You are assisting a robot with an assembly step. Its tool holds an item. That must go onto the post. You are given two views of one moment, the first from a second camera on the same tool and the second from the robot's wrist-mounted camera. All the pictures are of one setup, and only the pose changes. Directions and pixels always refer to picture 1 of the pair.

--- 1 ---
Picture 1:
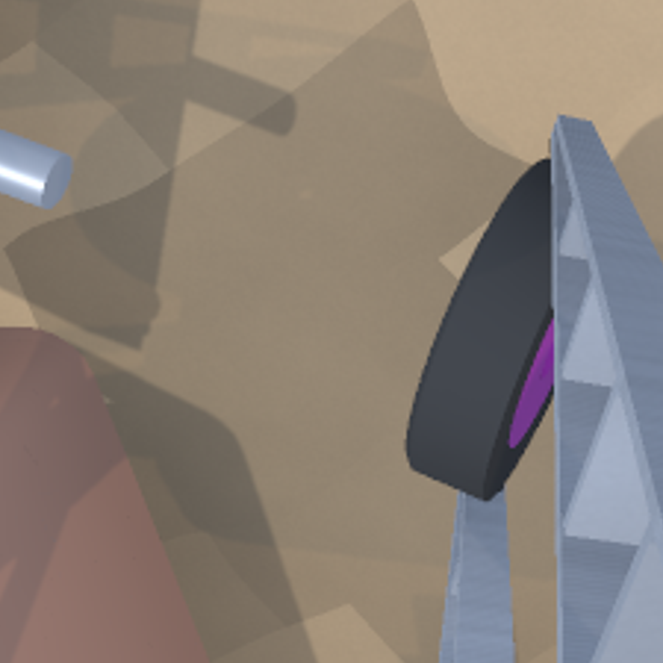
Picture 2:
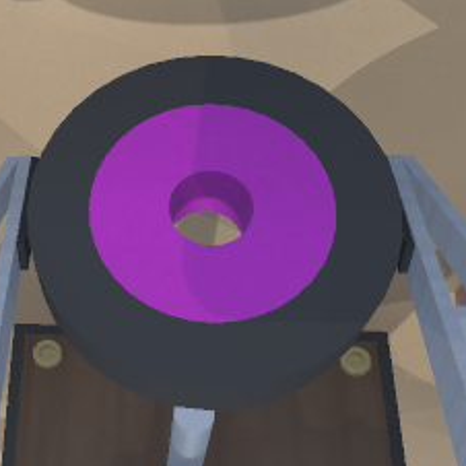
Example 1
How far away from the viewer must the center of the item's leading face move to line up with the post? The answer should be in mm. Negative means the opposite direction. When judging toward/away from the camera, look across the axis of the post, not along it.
-1.2

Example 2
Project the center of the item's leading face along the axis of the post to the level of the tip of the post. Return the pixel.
(72, 156)

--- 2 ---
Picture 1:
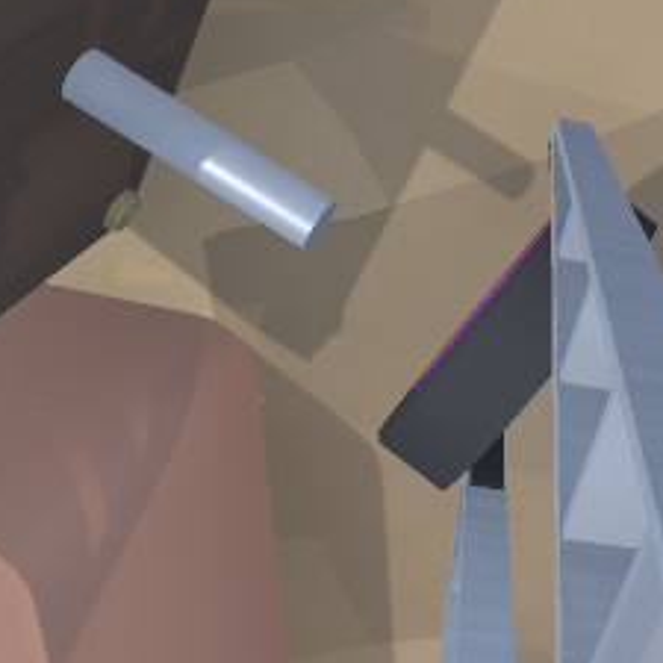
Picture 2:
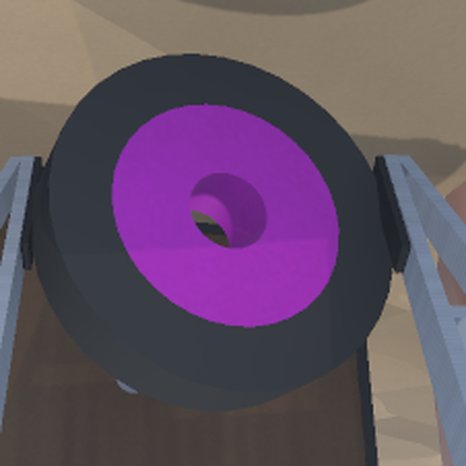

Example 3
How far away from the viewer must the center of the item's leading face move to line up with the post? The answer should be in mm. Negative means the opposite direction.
0.8

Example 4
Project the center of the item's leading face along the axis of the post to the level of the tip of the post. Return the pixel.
(331, 206)
